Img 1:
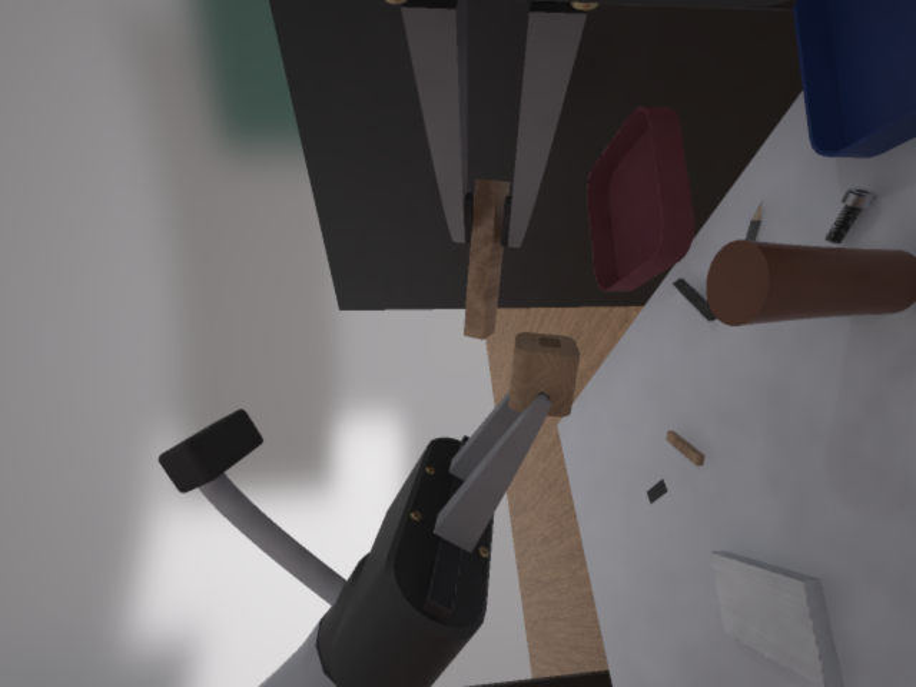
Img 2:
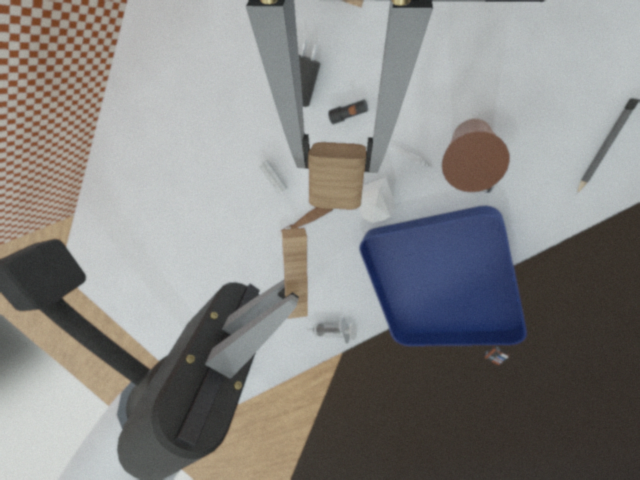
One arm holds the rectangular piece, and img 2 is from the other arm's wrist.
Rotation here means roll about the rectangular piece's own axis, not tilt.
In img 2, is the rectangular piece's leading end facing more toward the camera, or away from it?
Toward
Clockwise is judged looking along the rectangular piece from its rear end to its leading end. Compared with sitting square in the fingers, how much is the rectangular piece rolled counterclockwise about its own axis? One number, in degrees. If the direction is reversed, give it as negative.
-19
